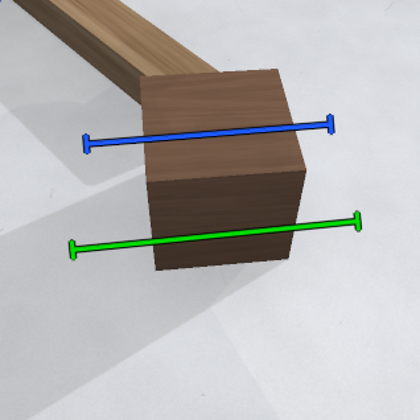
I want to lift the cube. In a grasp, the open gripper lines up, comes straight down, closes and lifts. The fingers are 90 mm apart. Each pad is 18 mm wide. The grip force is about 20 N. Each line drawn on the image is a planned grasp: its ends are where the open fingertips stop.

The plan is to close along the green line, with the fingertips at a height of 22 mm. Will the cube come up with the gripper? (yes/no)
yes
